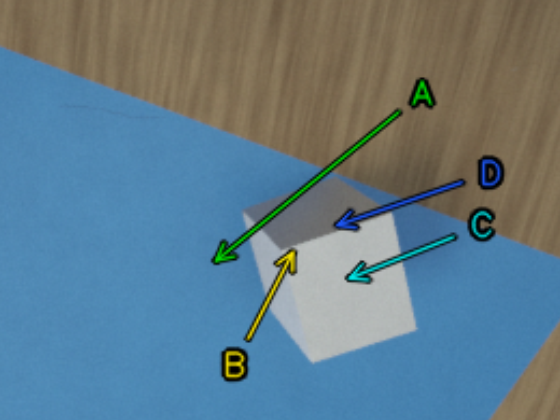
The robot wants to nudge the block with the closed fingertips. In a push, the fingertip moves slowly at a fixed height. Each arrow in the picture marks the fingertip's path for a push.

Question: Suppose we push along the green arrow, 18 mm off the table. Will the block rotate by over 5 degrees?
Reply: Yes
